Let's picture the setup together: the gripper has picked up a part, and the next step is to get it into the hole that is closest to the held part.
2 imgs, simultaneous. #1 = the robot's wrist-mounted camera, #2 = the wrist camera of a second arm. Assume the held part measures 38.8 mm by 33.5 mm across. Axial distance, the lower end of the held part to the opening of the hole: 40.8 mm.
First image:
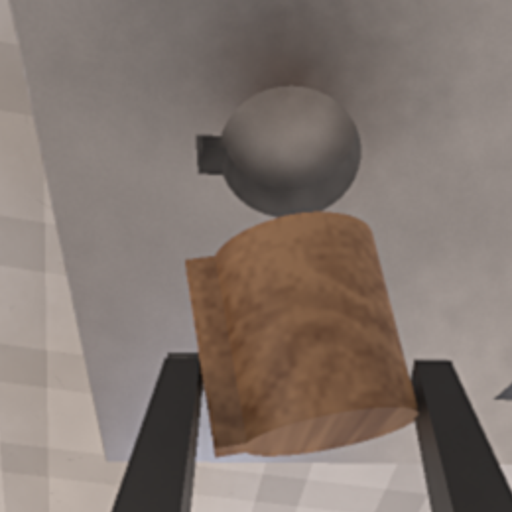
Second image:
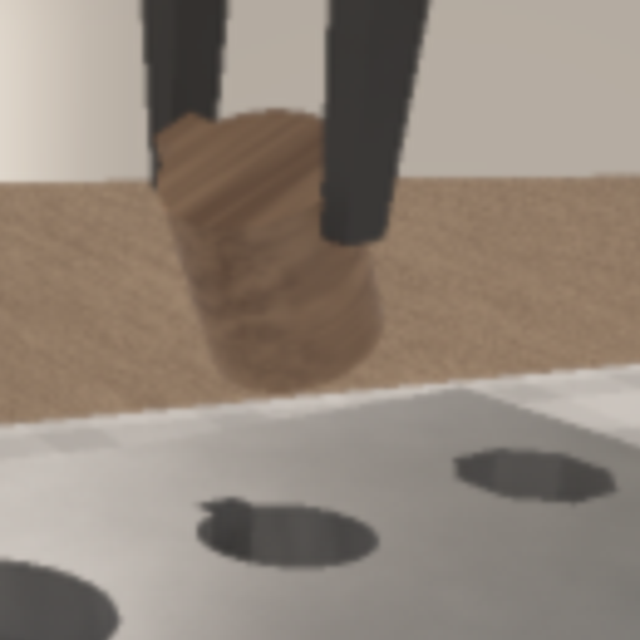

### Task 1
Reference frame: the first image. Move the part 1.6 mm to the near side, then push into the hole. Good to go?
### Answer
Not yet. Swing the part's tail end 9° left and 30° to the near side, pivoting on its leading end. Then make that move, and push it straight in.
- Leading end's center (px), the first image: (293, 254)
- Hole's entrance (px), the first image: (289, 156)
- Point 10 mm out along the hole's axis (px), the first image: (290, 175)
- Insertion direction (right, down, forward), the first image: [0.00, -0.65, 0.76]
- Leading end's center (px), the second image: (296, 330)
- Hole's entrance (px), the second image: (288, 534)
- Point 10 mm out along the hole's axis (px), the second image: (291, 485)
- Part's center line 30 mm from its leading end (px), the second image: (262, 203)
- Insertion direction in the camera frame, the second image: [-0.09, 0.96, 0.26]
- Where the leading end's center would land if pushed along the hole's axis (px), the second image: (281, 536)
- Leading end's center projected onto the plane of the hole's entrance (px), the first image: (289, 162)
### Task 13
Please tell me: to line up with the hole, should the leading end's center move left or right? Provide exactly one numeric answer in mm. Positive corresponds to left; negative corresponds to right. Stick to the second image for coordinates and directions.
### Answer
-1.2
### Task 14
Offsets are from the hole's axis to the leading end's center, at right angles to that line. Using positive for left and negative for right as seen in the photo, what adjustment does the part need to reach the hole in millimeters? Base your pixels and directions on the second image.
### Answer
-1.2 mm
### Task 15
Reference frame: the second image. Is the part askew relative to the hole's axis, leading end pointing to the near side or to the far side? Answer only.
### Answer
Far side
